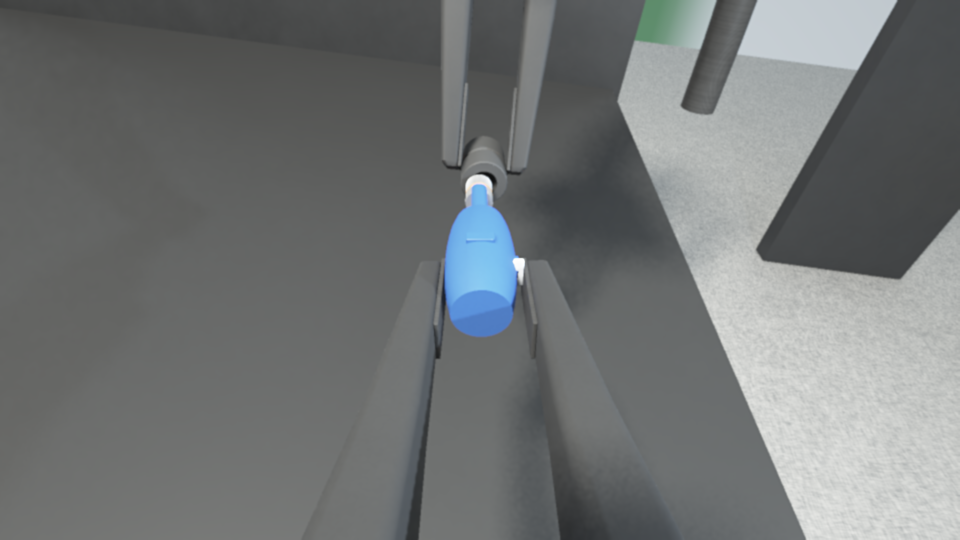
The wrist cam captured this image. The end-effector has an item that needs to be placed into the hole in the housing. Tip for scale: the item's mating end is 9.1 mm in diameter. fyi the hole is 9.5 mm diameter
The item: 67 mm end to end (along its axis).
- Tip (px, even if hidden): (478,186)
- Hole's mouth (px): (483,183)
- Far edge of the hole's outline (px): (484,195)
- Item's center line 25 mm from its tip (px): (479,222)
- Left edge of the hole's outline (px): (470,183)
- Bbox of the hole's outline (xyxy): [470, 171, 497, 195]

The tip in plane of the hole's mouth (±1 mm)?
Yes
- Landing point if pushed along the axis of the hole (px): (478,185)
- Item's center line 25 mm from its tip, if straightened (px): (479,222)

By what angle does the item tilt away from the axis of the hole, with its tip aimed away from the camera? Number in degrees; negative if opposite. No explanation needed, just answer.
0

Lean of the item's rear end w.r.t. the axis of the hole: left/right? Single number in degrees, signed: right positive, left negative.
0

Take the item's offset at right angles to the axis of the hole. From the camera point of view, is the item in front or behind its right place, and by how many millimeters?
Behind, 0.6 mm

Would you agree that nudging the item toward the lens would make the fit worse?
No
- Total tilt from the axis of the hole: 0°
